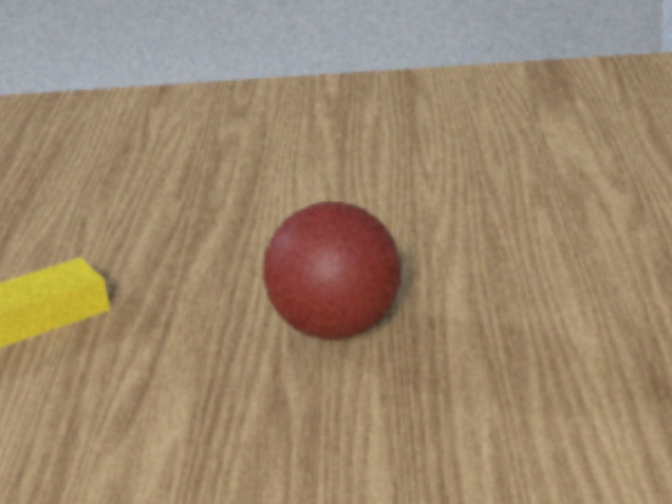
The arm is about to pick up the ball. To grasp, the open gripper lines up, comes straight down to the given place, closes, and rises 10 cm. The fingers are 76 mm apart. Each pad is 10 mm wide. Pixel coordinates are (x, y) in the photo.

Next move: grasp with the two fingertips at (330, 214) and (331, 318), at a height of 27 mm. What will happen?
It's held firmly, and lifts cleanly.
